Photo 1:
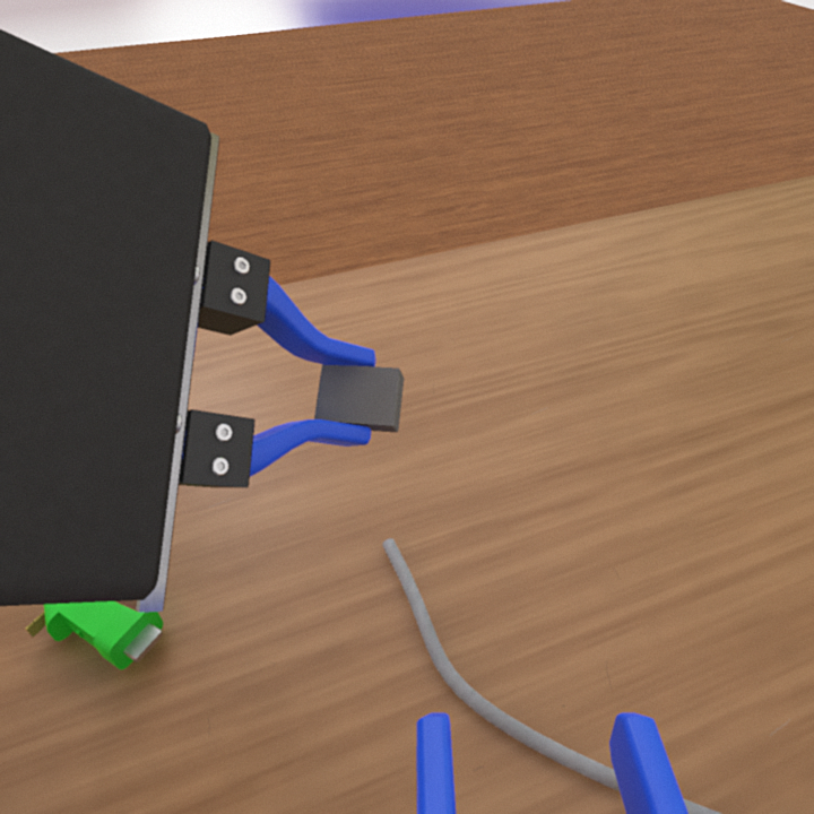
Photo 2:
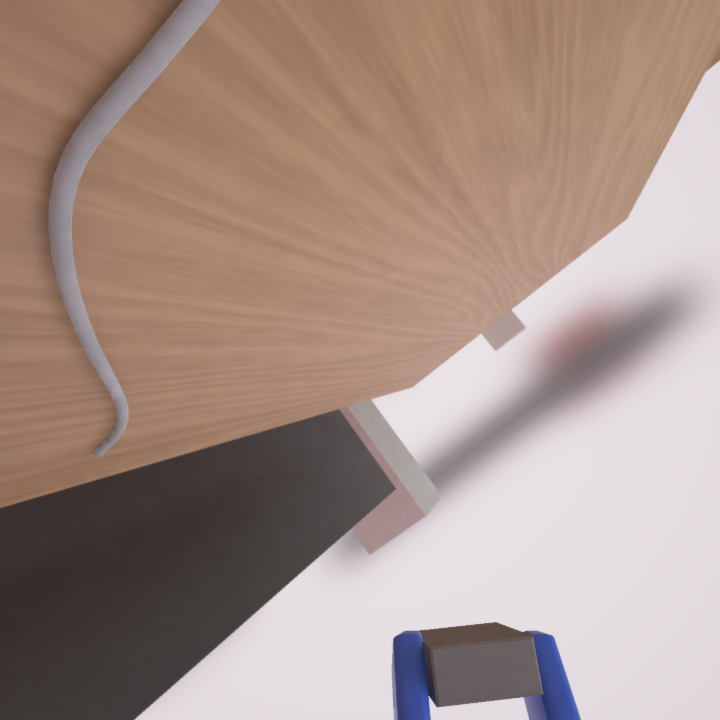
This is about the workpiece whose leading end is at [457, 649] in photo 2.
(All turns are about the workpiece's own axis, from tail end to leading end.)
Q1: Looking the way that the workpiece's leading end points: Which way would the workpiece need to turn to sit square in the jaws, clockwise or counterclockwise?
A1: clockwise
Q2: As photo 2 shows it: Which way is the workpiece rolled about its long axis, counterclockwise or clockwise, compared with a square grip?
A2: counterclockwise
